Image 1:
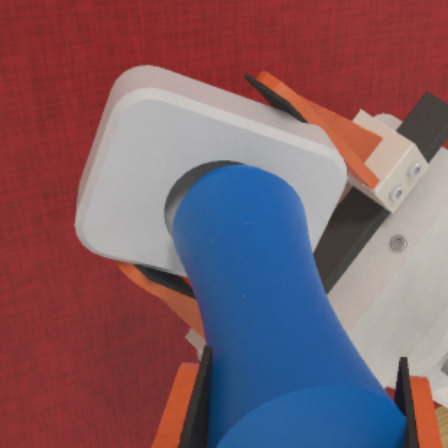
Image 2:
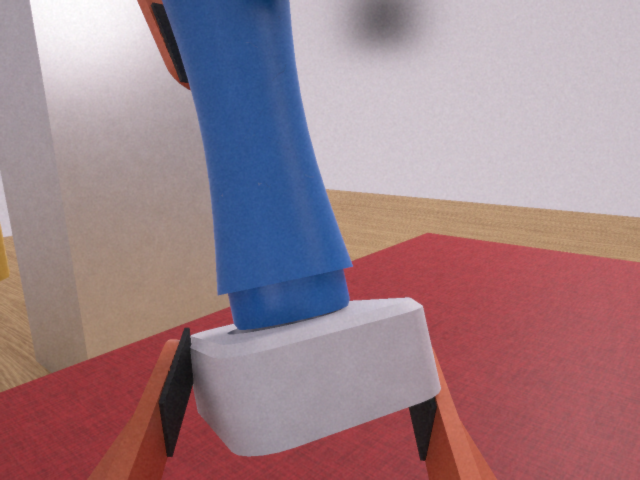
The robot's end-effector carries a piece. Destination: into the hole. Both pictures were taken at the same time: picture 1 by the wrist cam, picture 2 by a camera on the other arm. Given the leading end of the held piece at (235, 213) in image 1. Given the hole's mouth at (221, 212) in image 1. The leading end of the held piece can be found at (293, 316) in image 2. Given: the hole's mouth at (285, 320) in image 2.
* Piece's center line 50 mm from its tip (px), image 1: (283, 370)
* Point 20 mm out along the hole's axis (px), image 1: (234, 262)
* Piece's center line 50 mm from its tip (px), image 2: (240, 63)
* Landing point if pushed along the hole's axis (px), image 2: (294, 319)
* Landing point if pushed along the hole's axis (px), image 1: (235, 211)
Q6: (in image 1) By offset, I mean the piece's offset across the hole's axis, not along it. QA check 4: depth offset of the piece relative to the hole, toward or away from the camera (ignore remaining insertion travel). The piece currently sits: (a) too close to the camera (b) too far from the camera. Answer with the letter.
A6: b
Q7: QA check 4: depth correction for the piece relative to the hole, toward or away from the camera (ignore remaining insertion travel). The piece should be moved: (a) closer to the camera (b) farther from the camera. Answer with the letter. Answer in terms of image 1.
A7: a
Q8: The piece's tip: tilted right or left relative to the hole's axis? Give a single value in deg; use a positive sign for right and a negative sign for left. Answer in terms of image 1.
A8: 0
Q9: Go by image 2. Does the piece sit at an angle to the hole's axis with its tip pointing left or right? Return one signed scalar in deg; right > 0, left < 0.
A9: 0
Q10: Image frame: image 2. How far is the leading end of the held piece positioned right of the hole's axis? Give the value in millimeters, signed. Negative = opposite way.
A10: 1.7
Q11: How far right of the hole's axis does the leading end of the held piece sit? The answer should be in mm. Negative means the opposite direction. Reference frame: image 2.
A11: 1.7
